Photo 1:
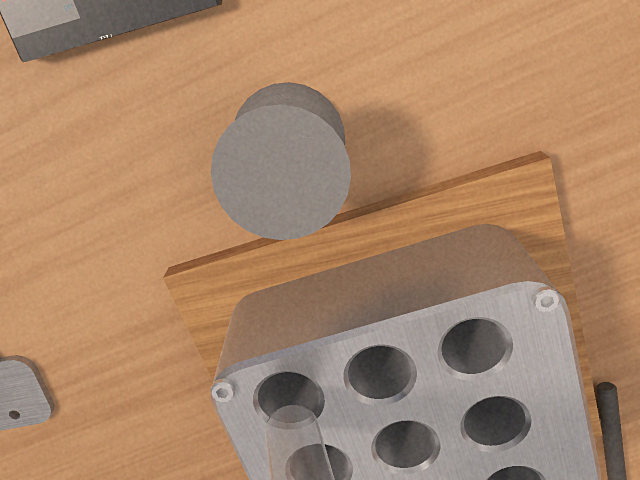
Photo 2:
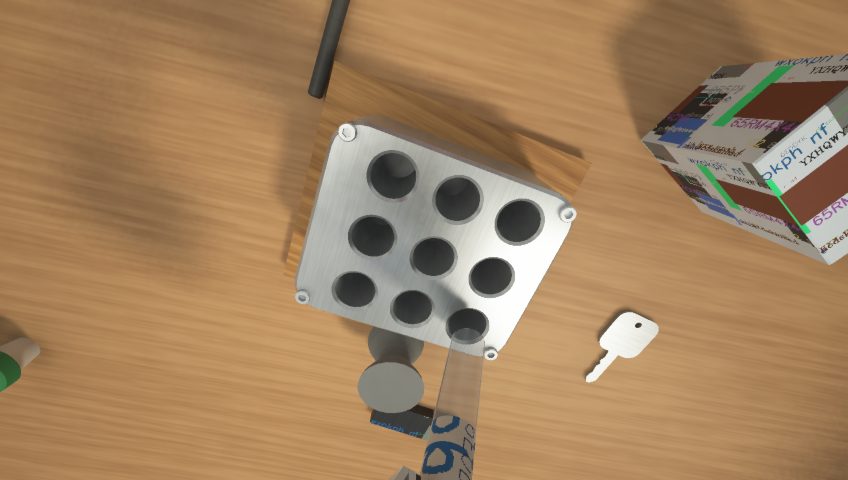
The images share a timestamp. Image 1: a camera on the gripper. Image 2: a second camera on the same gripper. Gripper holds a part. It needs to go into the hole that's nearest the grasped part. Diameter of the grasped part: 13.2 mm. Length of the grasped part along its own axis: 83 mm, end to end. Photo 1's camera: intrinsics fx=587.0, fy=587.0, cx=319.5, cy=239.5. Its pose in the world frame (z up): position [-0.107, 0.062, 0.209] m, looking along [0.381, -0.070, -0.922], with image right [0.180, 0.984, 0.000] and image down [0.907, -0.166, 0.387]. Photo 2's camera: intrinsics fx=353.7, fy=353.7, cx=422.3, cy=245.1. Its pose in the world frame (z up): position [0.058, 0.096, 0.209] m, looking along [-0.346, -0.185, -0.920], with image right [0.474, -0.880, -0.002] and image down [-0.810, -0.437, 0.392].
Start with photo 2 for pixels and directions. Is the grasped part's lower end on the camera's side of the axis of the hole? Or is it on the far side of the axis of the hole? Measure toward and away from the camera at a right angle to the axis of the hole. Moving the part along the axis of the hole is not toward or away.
camera's side

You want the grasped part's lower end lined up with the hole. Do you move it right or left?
right

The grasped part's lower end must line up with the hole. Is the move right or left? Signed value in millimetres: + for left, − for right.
-0.7

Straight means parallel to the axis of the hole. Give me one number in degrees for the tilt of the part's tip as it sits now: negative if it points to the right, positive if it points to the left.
-13°

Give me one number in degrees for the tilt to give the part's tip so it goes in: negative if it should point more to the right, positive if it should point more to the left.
+13°
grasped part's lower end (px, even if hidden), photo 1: [291, 427]
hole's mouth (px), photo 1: [288, 400]
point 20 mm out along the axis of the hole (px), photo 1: [284, 456]
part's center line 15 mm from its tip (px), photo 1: [298, 464]
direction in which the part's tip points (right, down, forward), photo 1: [-0.16, -0.24, 0.96]
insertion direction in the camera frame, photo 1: [0.00, -0.39, 0.92]
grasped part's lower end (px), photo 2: [468, 340]
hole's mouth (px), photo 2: [467, 326]
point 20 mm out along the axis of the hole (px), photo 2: [473, 359]
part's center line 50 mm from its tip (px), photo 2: [448, 458]
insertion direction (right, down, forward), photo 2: [0.00, -0.39, 0.92]
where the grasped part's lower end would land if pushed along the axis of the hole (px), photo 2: [465, 325]
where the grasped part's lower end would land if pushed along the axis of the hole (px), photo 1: [293, 401]
